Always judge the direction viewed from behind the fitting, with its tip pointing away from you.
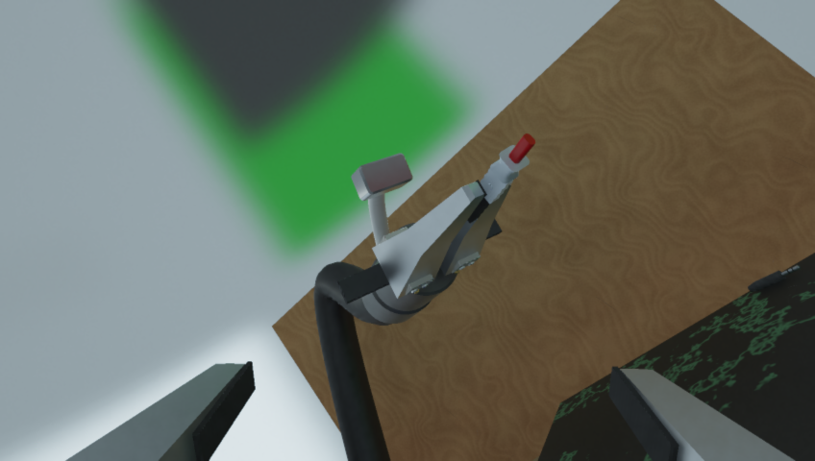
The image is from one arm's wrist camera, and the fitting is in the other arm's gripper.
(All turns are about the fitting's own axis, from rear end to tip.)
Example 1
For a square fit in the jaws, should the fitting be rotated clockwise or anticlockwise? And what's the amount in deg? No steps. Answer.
Anticlockwise, 9°
